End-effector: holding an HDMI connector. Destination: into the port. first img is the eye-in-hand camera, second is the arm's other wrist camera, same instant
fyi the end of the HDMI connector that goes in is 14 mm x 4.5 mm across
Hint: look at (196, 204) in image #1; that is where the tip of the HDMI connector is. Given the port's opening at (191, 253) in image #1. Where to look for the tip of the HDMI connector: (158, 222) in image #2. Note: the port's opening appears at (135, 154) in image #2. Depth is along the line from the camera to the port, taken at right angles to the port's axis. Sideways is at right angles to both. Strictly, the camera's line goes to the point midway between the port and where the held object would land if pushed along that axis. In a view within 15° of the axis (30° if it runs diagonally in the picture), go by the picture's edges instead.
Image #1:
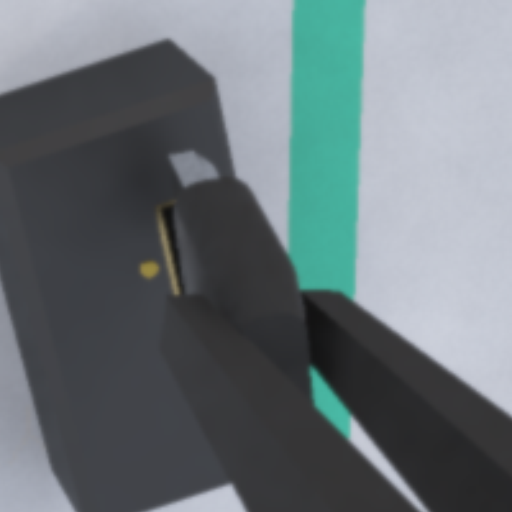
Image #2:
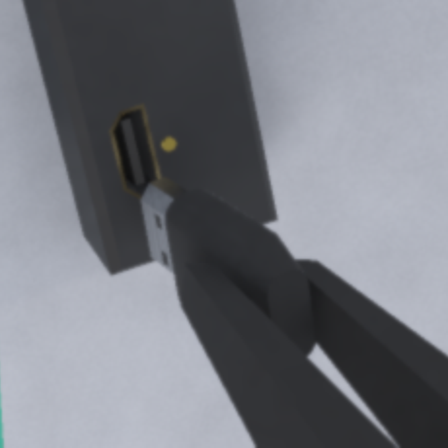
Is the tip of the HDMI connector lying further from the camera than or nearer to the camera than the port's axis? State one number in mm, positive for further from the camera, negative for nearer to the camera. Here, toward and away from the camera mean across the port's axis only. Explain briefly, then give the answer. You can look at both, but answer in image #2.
Image #2: tip at (158, 222), port at (135, 154)
Image #1: tip at (196, 204), port at (191, 253)
Let g be the gap along the axis, d the offset away from image #2's camera, and s the offset to the right in image #2
s ≈ -3.9 mm
In image #2 it looks 9.6 mm out along the axis: 0.56 g + 0.83 d + 0.02 s = 9.6
In image #1 it looks -3.7 mm out along the axis: 0.62 g - 0.79 d - 0.01 s = -3.7
Solving: g = 4.7 mm, d = 8.5 mm
Answer: 8.5

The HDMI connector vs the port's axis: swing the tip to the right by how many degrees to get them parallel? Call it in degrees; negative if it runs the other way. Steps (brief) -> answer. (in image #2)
Tip at (158, 222)
20 mm back along its center line: (243, 283)
If it were straight, that would be at (219, 296)
The difference has a component of 27.1 px to the right
At about 7.61 px/mm, that's 27.1 / 7.61 = 3.6 mm
Its back end leans asin(3.6 / 20) = 10° that way, so its tip points to the left
Answer: 10

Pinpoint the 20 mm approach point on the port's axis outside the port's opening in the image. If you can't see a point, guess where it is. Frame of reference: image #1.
(274, 348)

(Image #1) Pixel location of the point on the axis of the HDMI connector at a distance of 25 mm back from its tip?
(263, 341)

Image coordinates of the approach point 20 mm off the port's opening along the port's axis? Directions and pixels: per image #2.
(192, 219)

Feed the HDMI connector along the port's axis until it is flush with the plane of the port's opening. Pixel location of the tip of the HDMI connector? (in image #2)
(146, 207)

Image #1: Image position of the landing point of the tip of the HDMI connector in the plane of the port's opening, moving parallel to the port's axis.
(178, 185)

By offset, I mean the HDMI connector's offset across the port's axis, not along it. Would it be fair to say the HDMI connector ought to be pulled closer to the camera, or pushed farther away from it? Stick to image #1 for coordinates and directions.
pushed
